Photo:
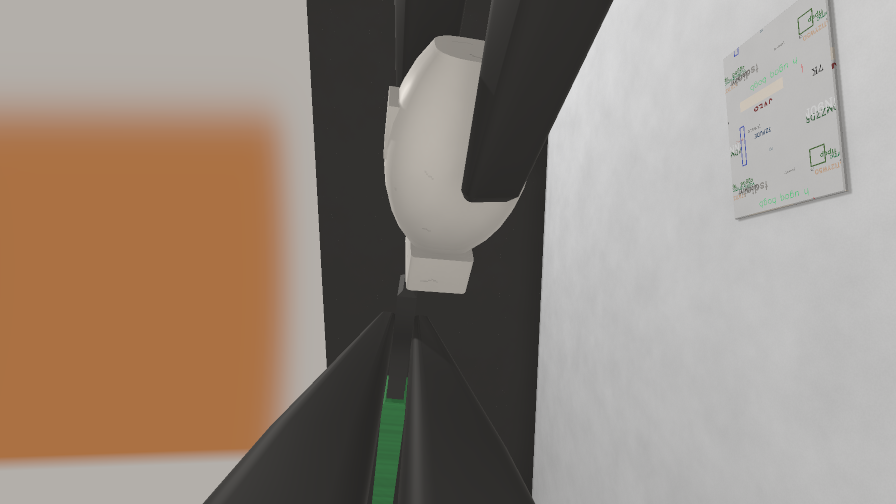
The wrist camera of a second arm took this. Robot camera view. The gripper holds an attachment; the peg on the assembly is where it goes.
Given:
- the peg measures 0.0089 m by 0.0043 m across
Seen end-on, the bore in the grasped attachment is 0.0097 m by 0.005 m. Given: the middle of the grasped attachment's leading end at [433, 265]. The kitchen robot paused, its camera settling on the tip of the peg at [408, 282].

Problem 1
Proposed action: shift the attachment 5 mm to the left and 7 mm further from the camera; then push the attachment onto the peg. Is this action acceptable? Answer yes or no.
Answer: No. Swing the attachment's rear end 10.2° further from the camera, pivoting on its leading end. Twist it 5.5° clockwise, as seen from its rear end. Then make that move, and guide it straight on.
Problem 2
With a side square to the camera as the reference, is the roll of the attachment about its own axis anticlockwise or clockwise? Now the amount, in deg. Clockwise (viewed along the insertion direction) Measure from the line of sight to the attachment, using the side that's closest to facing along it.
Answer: 10.2° anticlockwise
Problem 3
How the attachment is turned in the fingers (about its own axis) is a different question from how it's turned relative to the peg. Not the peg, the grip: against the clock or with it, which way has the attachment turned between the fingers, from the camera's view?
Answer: with
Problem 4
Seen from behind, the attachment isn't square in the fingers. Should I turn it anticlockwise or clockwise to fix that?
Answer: anticlockwise
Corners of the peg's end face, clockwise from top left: [405, 274], [414, 275], [412, 290], [403, 289]
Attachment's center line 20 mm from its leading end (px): [450, 178]
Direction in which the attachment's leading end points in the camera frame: [-0.17, 0.77, 0.61]
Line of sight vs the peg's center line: 58.7°
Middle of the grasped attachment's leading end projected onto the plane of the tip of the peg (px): [428, 303]
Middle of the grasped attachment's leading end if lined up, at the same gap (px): [413, 245]
